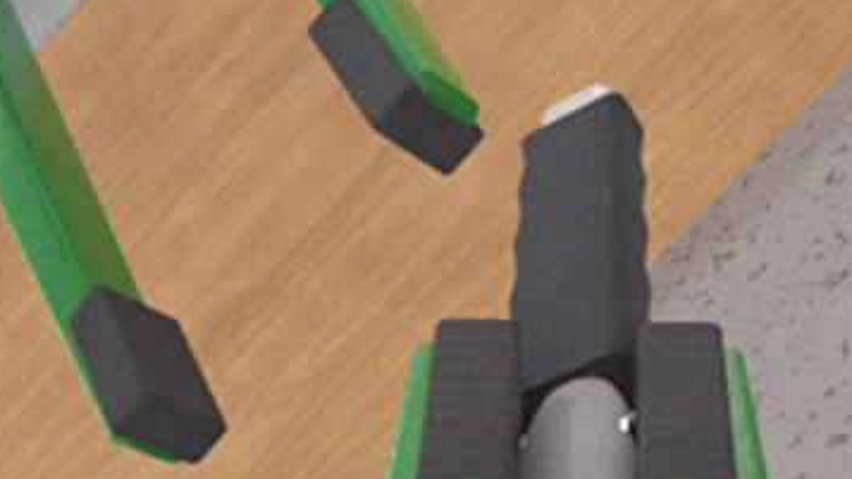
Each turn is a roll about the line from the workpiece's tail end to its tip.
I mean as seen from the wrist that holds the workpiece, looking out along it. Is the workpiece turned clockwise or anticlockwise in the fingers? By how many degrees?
anticlockwise, 31°

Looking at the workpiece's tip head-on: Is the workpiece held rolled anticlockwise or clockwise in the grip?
clockwise

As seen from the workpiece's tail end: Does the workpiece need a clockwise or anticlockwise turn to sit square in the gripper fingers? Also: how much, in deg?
clockwise, 31°

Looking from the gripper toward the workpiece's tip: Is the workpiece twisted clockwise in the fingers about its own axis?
no
